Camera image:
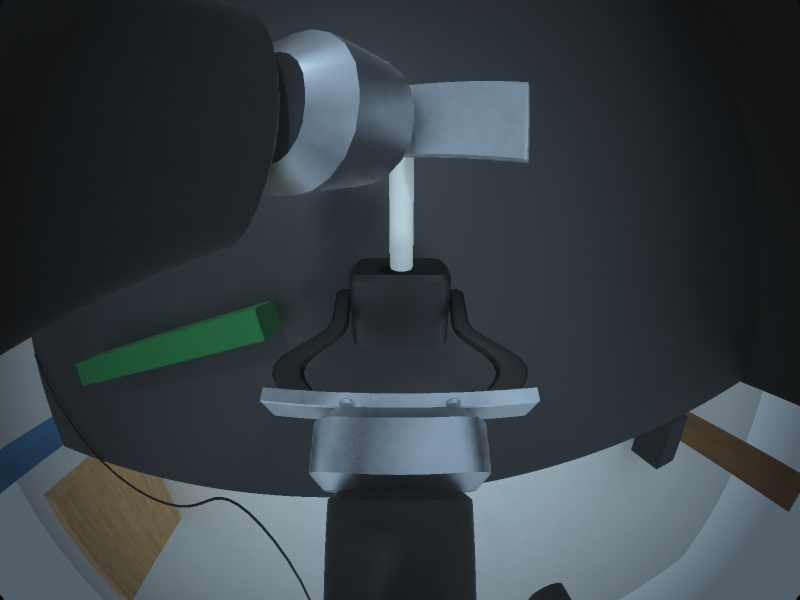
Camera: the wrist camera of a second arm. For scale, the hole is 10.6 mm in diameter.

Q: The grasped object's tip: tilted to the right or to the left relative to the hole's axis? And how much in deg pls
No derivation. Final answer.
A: 0°
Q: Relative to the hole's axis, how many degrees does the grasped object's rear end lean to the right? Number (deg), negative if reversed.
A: 0
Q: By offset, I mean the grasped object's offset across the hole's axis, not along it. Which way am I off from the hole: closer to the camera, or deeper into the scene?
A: Closer to the camera.
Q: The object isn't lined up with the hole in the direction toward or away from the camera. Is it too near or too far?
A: Too near
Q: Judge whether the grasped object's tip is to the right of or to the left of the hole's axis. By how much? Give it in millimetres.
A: Right, 4.2 mm
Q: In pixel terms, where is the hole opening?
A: [391, 269]
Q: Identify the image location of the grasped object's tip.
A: [401, 268]
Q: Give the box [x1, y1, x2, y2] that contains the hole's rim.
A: [378, 265, 403, 273]
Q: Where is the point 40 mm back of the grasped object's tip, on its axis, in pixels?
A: [401, 167]
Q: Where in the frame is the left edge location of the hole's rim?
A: [378, 269]
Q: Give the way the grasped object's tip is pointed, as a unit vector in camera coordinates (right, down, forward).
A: [0.00, 0.91, 0.41]
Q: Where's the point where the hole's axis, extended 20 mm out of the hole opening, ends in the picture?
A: [390, 221]
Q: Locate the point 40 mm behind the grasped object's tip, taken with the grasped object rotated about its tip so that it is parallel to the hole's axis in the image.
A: [401, 167]
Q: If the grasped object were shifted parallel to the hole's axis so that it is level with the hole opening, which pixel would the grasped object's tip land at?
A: [401, 271]
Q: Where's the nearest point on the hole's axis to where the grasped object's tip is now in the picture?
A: [391, 266]
